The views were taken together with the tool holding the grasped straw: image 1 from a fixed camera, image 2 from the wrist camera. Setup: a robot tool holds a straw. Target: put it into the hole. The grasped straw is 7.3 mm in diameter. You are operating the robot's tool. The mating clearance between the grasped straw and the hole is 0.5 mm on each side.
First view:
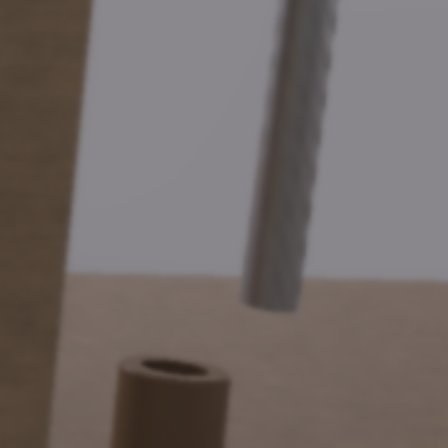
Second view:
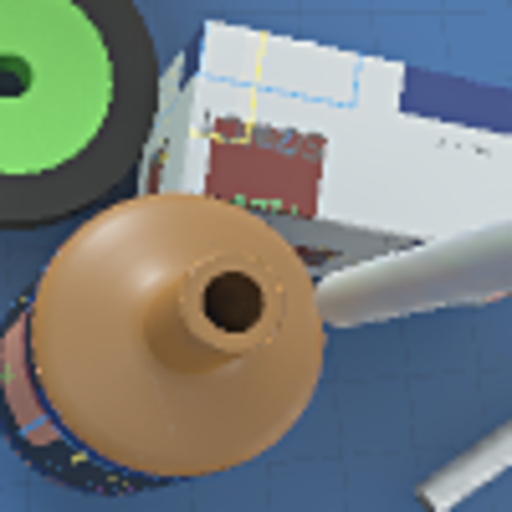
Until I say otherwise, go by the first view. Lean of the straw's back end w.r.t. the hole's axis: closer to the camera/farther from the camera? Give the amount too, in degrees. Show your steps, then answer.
If it were straight, the straw would be seen about 81° from end-on
It's seen about 78° from end-on
Its back end leans 81 - 78 = 3° closer to the camera, so its leading end points farther from the camera
So: closer, 3°
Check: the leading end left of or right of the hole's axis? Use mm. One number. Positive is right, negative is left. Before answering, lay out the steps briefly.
Leading end at (268, 304), hole at (175, 367)
Gap along the axis ≈ 7.9 mm
Pushed straight in, it lands at (262, 368)
Its miss has a component of 86.7 px right
Scale that way ≈ 8.37 px/mm
Offset = 86.7 / 8.37 = 10.4 mm
So: 10.4
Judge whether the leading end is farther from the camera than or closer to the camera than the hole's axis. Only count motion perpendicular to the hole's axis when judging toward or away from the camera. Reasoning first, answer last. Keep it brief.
The first view: leading end at (268, 304), hole at (175, 367)
The second view: leading end at (342, 299), hole at (233, 302)
Let g be the gap along the axis, d the offset away from the first view's camera, and s the offset to the right in the first view
s ≈ 10.4 mm
In the first view it looks 9.1 mm out along the axis: 0.98 g + 0.19 d = 9.1
In the second view it looks 11.9 mm out along the axis: 0.22 g + 0.91 d + 0.35 s = 11.9
Solving: g = 7.9 mm, d = 7.2 mm
So: farther
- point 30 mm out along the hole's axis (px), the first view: (199, 121)
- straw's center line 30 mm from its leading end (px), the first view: (300, 64)
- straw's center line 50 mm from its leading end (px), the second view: (445, 272)
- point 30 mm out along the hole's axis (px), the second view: (281, 272)
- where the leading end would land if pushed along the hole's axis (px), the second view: (328, 306)
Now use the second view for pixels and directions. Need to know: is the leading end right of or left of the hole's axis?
right
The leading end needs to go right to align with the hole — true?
no
